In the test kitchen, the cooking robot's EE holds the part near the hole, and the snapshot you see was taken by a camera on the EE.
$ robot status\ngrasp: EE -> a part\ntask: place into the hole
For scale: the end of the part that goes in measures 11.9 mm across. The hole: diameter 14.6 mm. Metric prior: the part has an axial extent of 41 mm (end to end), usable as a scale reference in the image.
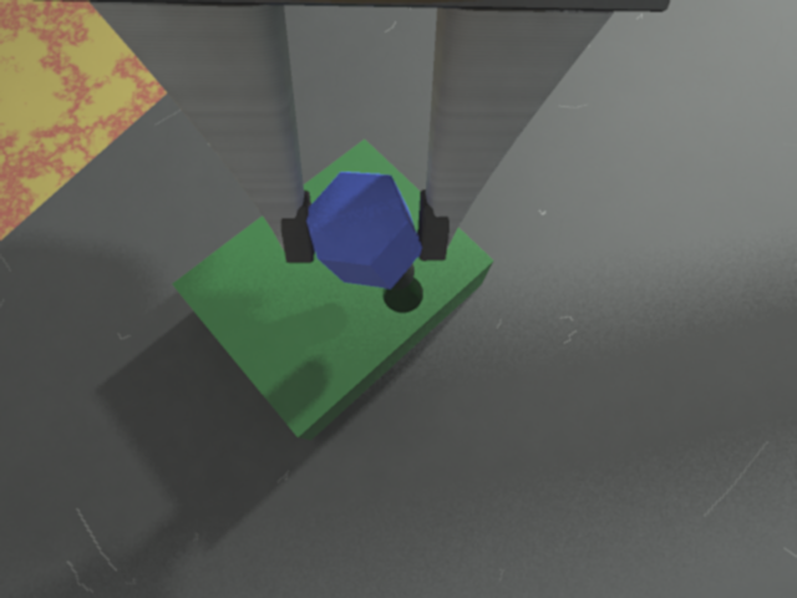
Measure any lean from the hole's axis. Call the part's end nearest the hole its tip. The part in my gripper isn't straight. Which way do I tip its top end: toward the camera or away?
Away from the camera.
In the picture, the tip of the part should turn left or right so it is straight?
left
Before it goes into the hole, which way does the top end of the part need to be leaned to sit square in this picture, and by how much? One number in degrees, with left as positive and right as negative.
-15°
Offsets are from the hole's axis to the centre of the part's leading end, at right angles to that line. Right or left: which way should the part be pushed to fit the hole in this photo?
It should be pushed to the right.
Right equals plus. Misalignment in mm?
-2.1 mm
